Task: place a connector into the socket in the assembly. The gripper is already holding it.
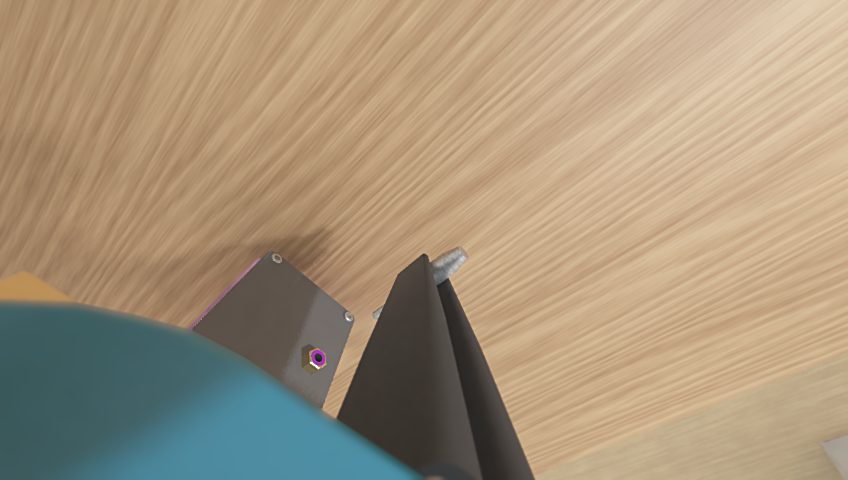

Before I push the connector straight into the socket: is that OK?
Yes. It's lined up and straight, so slide it straight in.
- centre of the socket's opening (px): (318, 357)
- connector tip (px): (375, 316)
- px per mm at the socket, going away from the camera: 1.7
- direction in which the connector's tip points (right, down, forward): [-0.74, 0.58, 0.35]
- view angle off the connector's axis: 54.9°
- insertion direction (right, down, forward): [-0.73, 0.58, 0.35]
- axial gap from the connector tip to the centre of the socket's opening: 38.1 mm
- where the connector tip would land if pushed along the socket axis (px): (318, 357)
